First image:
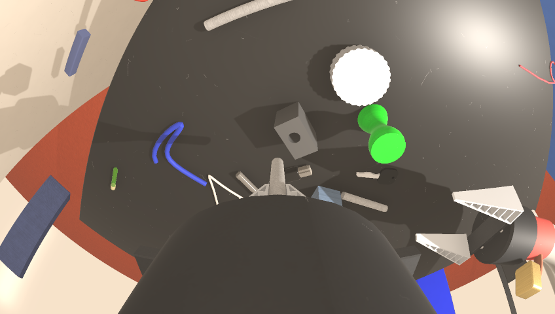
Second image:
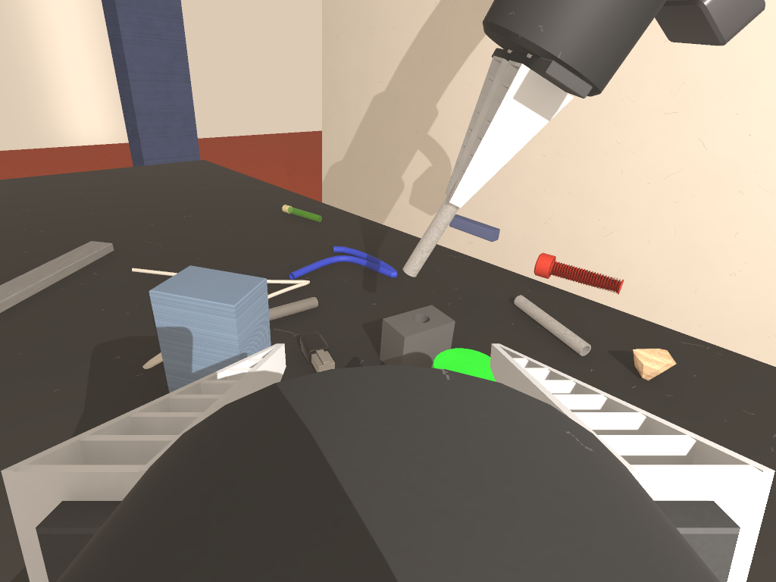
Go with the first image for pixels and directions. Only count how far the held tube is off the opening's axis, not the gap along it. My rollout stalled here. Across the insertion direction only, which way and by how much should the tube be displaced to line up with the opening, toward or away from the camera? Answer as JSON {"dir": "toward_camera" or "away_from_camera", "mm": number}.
{"dir": "toward_camera", "mm": 9.9}
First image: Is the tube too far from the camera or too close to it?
Too far from the camera, by 9.9 mm.
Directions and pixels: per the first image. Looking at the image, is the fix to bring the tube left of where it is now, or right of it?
The fix is to bring it right.
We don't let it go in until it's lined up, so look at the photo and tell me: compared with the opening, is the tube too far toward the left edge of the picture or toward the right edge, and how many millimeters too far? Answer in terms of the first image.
Toward the left edge, 13.6 mm
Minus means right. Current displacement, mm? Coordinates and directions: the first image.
13.6 mm
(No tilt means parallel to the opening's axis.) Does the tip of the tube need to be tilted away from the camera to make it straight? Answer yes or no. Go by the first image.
no
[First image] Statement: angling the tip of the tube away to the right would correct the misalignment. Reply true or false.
true
